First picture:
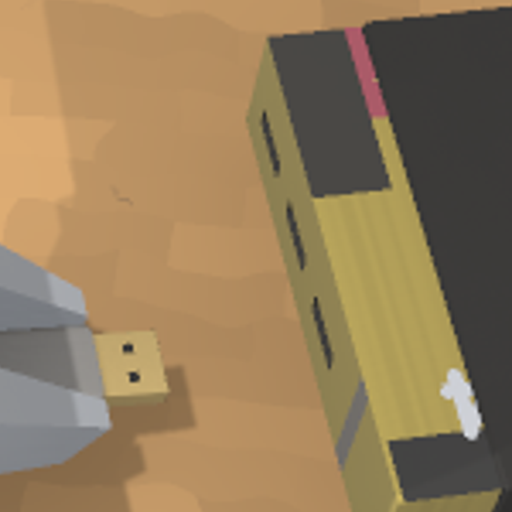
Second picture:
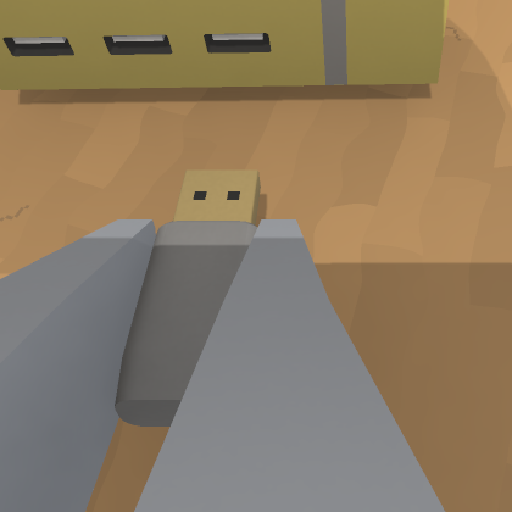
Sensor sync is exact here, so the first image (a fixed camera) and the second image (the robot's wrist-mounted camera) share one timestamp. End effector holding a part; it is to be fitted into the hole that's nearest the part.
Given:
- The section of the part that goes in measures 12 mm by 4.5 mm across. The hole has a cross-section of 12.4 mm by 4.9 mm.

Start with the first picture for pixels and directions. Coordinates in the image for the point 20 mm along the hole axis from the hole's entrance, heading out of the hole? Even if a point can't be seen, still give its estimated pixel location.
(210, 346)

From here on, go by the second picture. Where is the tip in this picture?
(223, 178)

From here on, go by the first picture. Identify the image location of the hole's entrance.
(322, 332)

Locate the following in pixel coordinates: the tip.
(159, 366)

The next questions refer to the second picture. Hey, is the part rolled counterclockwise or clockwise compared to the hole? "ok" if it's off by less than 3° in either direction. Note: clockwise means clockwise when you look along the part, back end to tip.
ok

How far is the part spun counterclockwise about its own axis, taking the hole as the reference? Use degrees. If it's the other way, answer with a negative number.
-1.3

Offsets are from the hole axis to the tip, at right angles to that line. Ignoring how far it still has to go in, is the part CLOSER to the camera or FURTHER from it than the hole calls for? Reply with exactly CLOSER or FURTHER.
FURTHER

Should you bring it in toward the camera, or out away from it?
In toward the camera

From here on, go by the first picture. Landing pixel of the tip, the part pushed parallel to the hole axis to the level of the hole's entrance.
(318, 346)

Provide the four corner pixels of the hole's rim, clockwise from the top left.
(315, 294), (333, 358), (328, 371), (311, 308)

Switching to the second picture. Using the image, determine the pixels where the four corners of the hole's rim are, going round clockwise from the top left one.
(203, 34), (268, 33), (271, 52), (207, 53)

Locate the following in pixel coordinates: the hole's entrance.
(237, 43)

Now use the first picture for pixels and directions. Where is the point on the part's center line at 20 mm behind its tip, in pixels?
(48, 374)

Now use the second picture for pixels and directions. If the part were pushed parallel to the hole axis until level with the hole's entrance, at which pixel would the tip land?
(242, 60)

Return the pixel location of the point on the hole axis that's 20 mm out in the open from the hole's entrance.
(224, 121)

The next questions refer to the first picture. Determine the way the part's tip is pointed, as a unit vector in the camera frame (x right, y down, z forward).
[0.97, -0.03, 0.22]

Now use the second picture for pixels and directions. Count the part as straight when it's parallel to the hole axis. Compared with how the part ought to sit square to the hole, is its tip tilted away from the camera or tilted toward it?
Away from the camera

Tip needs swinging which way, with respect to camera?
Toward the camera.

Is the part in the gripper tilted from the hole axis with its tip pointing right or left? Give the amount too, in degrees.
right, 1.6°

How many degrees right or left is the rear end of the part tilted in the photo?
1.6° left.

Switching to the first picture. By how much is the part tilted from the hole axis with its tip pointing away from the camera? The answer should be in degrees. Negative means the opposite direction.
5.7

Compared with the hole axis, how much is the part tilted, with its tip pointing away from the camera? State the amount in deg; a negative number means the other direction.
5.7

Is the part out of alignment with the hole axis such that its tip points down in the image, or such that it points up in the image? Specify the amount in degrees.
down, 2.7°
